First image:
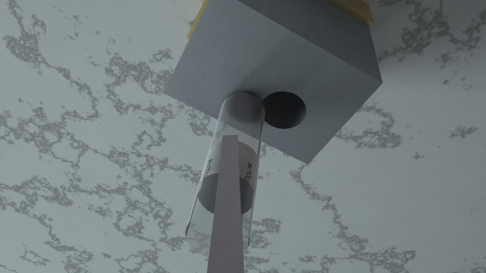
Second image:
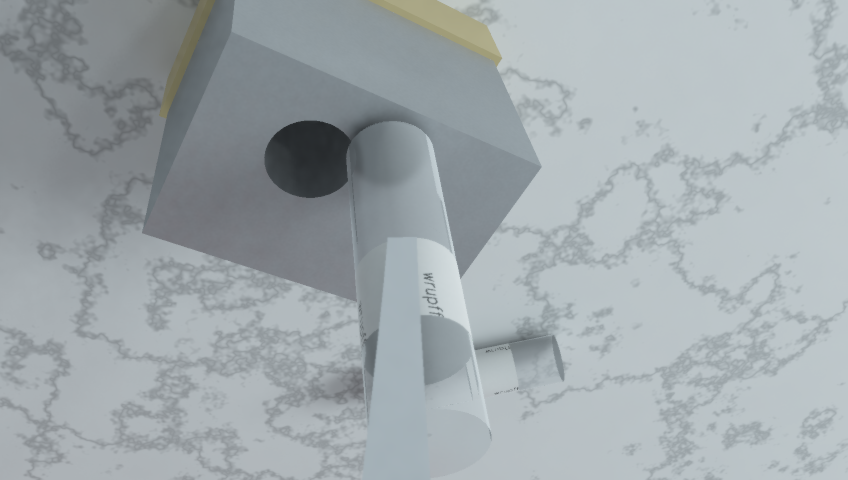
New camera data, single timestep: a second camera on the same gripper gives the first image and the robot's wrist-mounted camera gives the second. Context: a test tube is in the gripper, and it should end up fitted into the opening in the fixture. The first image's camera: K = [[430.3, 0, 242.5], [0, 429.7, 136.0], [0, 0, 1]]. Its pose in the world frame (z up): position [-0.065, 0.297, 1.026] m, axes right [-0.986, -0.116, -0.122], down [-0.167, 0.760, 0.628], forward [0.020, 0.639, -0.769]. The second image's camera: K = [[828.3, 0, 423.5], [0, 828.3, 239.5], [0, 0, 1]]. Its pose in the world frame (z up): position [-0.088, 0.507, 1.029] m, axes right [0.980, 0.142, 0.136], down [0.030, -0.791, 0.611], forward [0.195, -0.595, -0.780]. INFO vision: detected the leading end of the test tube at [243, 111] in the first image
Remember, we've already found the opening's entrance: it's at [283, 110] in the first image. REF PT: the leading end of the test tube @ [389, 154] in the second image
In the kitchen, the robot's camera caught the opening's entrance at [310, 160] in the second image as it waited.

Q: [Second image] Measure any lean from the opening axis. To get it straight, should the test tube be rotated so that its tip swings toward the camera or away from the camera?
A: Away from the camera
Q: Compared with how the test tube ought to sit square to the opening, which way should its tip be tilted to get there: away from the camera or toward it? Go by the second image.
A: Away from the camera
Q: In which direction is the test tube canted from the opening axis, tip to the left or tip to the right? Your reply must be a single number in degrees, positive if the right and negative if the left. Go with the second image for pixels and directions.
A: 1
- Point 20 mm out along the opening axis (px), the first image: [280, 139]
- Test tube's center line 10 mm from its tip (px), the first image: [240, 123]
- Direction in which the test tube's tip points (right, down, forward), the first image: [0.10, -0.55, 0.83]
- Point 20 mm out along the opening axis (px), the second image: [313, 212]
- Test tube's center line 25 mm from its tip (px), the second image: [400, 230]
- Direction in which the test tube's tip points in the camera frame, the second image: [-0.11, -0.69, 0.72]
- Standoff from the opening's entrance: 1.0 mm
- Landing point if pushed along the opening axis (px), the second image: [389, 152]
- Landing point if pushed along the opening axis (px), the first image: [243, 109]
